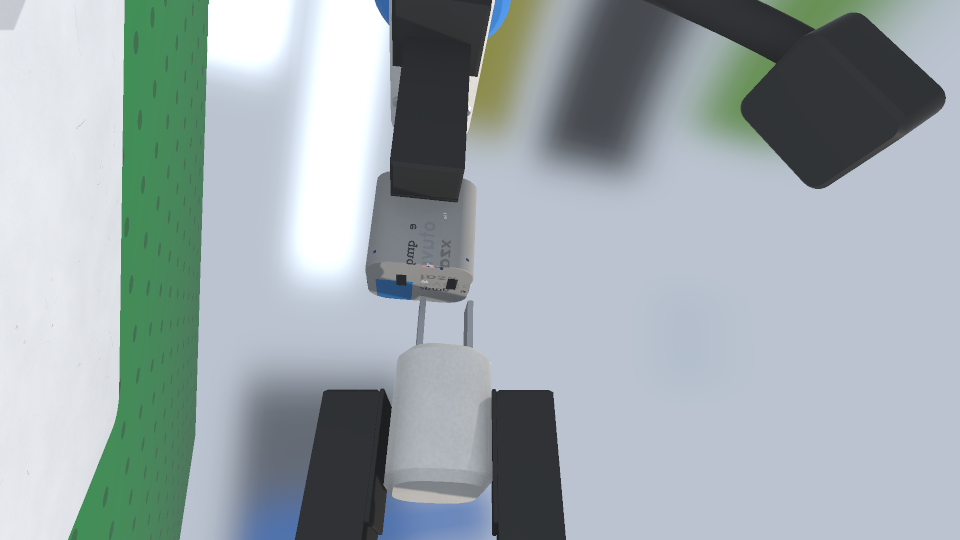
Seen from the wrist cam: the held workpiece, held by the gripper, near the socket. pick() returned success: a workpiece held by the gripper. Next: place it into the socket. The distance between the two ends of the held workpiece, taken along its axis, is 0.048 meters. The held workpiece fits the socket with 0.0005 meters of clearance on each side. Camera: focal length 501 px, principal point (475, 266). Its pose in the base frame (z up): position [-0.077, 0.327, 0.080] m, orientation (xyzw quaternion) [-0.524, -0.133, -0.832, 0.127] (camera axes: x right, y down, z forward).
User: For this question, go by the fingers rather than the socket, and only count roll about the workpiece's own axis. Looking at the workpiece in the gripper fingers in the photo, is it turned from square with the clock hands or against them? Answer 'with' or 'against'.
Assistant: with
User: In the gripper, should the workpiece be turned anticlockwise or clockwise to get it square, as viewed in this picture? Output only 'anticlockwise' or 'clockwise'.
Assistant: anticlockwise
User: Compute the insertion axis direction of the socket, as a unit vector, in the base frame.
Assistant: [0.00, 0.99, 0.12]
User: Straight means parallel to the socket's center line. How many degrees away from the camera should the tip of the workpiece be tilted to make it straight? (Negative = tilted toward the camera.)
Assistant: -12°
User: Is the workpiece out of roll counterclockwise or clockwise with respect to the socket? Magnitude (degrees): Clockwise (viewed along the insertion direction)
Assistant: clockwise, 2°
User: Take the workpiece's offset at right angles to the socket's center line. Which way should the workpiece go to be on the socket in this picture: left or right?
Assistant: left
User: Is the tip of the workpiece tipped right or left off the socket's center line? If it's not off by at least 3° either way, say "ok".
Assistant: ok
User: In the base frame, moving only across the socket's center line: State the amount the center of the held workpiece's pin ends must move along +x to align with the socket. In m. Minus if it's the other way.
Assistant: -0.009
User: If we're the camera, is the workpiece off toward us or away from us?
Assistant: away from us
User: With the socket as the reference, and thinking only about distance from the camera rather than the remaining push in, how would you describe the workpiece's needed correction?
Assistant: Closer to the camera
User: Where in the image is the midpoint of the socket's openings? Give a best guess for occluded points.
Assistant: (426, 282)
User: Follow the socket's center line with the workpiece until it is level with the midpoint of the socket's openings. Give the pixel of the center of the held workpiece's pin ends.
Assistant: (446, 299)
